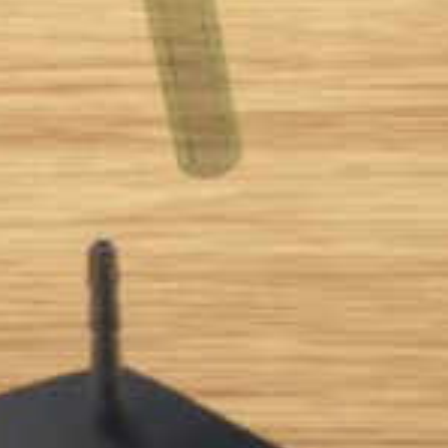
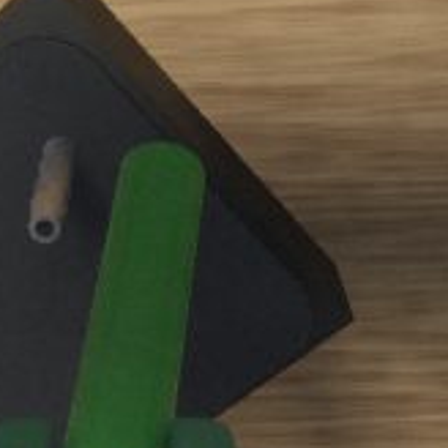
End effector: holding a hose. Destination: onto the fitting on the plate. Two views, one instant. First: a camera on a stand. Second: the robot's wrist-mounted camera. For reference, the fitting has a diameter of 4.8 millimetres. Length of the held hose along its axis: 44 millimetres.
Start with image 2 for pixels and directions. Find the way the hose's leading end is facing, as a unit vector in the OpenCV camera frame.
[0.14, -0.81, 0.58]
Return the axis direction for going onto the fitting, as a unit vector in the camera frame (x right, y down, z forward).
[0.03, -0.56, 0.83]
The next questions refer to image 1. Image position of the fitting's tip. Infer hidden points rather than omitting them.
[102, 243]
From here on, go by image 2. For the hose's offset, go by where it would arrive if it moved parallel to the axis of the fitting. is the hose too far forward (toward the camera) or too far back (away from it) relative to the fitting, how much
too far forward, 12.0 mm
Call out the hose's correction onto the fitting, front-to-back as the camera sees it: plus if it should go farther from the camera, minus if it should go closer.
+12.0 mm
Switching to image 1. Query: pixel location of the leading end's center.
[210, 158]
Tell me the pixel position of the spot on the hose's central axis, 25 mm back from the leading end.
[180, 6]
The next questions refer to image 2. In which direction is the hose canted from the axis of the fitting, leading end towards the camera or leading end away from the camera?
Towards
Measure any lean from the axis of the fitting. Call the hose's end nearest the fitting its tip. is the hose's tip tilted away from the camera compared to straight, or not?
no
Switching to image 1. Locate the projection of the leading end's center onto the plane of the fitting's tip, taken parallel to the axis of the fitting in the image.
[211, 218]
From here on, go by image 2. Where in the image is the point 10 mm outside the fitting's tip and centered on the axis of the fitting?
[36, 266]
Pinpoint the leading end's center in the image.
[162, 173]
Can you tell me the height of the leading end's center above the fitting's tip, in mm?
8.6 mm
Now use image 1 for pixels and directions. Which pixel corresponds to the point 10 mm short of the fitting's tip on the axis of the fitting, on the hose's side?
[99, 172]
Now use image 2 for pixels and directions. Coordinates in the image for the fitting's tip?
[44, 228]
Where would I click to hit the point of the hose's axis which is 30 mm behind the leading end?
[124, 400]
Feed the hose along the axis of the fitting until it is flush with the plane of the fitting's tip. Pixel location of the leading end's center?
[162, 144]
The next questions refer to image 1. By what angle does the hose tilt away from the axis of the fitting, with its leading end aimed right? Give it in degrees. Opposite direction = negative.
8.9
